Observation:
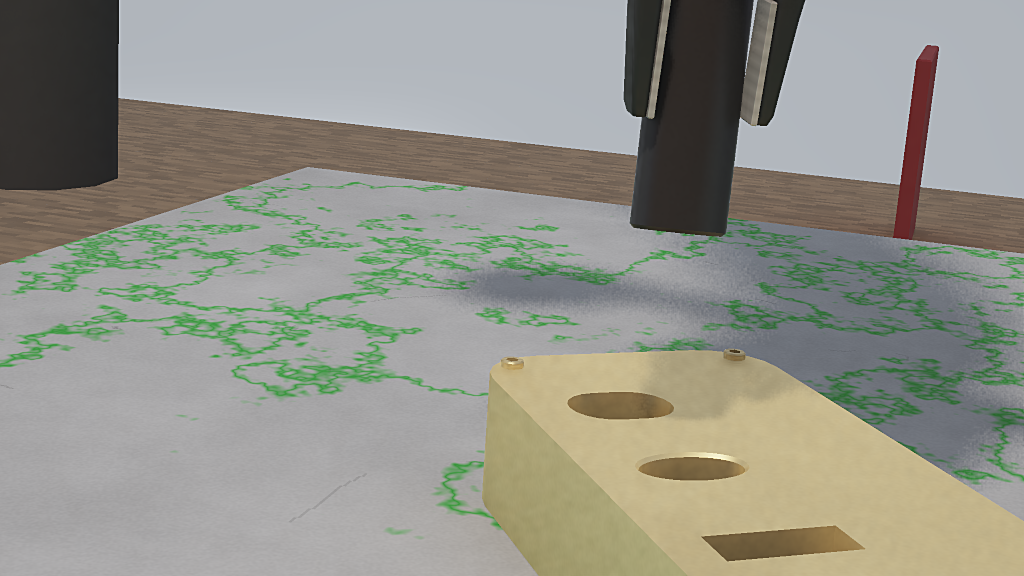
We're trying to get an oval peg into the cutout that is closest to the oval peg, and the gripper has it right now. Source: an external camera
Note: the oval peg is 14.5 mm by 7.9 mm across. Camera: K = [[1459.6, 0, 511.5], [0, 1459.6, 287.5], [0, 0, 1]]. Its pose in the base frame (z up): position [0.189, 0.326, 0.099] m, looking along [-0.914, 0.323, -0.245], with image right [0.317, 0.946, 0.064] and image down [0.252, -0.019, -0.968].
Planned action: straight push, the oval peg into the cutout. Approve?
No. Tilt the oval peg's upper end 10 deg towards the camera, pivoting on its leading end. Turn it 8 deg counterclockwise, as seen from its upper end. Shift the oval peg 5.4 mm right and 5.9 mm towards the camera. Then guide it straight in.

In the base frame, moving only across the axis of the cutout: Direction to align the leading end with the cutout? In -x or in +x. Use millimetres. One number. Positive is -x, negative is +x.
-7.7

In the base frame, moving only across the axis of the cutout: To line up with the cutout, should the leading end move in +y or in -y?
+y

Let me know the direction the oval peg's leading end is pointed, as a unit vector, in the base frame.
[0.14, -0.09, -0.99]

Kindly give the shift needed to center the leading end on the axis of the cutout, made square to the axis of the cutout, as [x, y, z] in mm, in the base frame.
[7.7, 2.2, 0.0]

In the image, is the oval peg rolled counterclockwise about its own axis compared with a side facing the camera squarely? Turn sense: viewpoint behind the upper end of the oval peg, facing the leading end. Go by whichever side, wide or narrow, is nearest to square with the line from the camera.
yes
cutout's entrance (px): [692, 466]
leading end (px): [677, 232]
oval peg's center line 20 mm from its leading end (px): [693, 94]
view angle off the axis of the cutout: 70 deg
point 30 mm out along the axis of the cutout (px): [712, 266]
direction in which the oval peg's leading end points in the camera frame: [-0.11, 0.99, 0.08]
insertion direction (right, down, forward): [-0.06, 0.97, 0.24]
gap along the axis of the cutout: 33.3 mm
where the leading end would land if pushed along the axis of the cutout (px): [657, 448]
